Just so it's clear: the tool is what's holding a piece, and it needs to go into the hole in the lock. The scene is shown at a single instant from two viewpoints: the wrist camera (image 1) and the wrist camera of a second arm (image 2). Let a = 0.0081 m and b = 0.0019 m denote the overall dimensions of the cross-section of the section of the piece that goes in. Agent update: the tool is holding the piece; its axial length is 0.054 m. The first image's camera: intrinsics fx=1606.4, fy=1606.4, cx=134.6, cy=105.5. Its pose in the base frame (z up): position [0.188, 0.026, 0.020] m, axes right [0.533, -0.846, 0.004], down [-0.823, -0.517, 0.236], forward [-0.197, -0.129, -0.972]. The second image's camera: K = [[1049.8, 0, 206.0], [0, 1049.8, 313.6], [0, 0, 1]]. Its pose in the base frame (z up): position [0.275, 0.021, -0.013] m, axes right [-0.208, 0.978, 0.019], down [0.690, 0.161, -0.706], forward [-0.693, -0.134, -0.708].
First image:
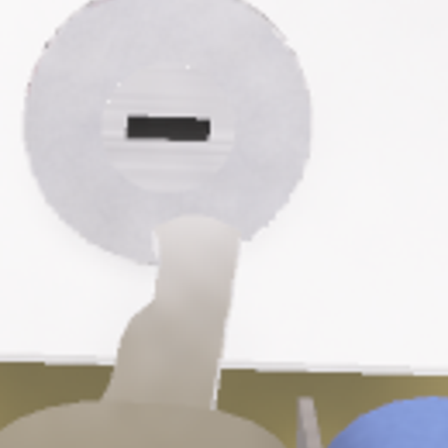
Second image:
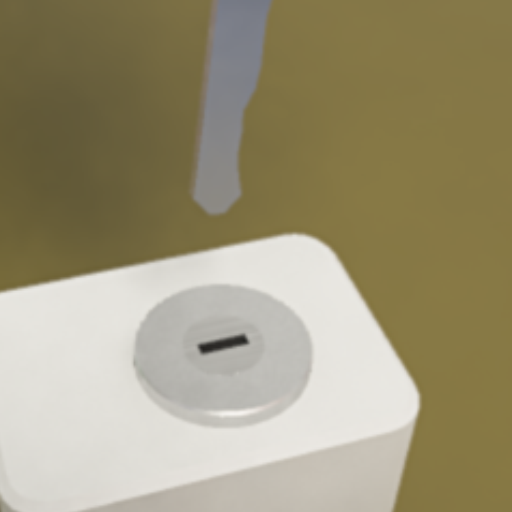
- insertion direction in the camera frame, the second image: [-0.02, 0.71, 0.71]
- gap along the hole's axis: 29 mm
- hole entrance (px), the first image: (168, 128)
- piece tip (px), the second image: (214, 210)
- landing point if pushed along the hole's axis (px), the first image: (186, 141)
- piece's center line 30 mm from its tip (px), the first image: (157, 394)
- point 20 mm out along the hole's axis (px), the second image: (227, 257)
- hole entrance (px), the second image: (223, 344)
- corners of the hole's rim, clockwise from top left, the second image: (196, 344), (245, 333), (250, 344), (201, 355)

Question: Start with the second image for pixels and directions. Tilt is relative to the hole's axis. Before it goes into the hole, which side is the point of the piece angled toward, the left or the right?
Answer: It's angled toward the left.

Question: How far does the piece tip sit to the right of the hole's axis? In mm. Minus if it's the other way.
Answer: -2

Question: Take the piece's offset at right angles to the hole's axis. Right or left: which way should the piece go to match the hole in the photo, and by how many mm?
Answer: Right, 2 mm
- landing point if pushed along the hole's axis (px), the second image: (210, 341)
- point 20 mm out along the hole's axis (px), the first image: (173, 182)
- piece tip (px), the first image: (197, 225)

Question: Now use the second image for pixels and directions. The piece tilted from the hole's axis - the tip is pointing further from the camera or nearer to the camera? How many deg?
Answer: nearer, 8 degrees
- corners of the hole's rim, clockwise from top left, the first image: (127, 115), (210, 118), (209, 141), (126, 138)

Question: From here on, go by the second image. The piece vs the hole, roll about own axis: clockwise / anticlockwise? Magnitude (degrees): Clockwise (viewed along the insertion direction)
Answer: anticlockwise, 2 degrees

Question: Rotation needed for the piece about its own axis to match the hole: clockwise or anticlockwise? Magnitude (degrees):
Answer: clockwise, 2 degrees

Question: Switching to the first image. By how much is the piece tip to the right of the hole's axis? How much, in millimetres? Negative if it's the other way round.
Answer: 2

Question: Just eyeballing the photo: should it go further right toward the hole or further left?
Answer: It should go further left.

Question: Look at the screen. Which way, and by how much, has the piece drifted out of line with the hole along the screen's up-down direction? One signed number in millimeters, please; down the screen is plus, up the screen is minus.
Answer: +1 mm
